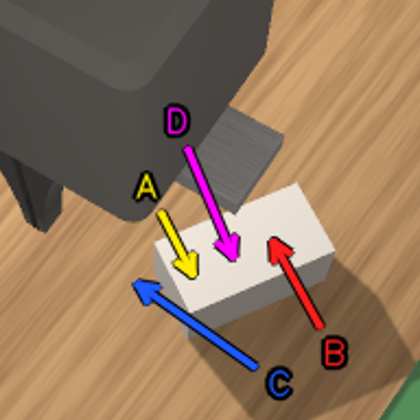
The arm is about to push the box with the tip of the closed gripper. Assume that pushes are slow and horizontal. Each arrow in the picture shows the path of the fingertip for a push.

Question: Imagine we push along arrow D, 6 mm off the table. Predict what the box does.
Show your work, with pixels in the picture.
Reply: The push goes from (187, 149) to (233, 256).
In the picture, it goes mostly down.
The center of mass is at (241, 262). Projected to the push's height, it's at (240, 270).
The push's line passes through the center of mass.
Pushing down, through the center of mass, slides it with almost no turn.
Answer: It slides along with almost no turn.
